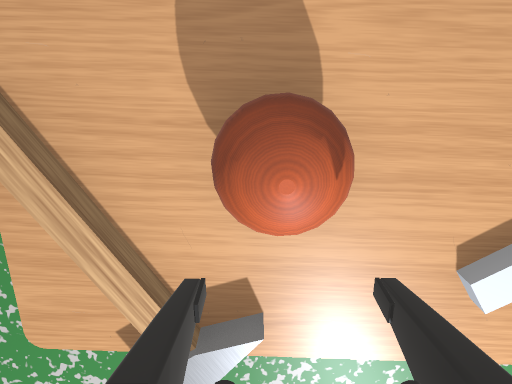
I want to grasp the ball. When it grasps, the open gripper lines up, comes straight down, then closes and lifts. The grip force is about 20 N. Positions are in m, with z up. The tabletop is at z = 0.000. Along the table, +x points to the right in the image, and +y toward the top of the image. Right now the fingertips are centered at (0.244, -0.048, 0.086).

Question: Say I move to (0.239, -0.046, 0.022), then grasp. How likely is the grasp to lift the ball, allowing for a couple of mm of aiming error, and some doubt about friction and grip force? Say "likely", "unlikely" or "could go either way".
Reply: unlikely

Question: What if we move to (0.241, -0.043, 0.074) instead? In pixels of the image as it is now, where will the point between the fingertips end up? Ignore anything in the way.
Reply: (280, 255)

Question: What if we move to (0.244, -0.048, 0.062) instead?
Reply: (284, 253)
